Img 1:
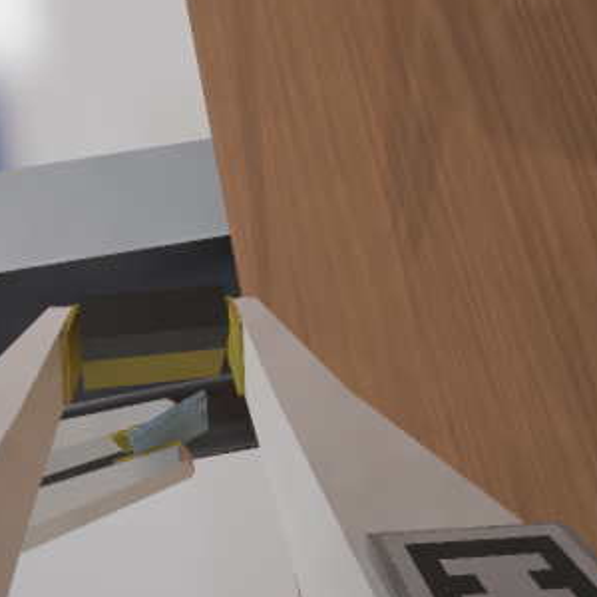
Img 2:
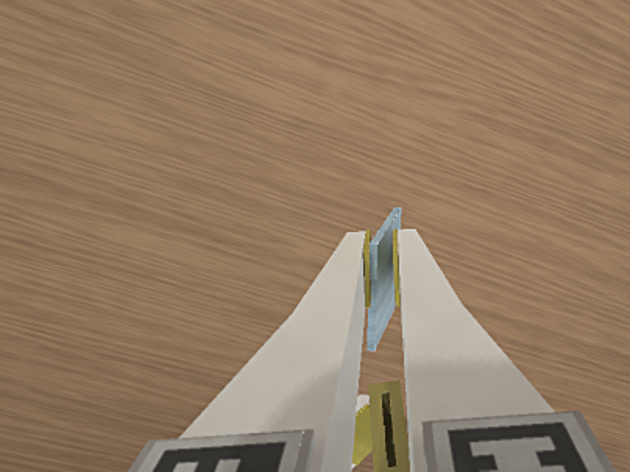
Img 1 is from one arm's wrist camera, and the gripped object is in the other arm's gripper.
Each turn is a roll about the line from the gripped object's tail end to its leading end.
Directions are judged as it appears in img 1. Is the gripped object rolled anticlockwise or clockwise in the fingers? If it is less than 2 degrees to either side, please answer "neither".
anticlockwise
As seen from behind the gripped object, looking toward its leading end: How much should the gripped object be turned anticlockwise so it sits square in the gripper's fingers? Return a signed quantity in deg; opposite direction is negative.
16.6
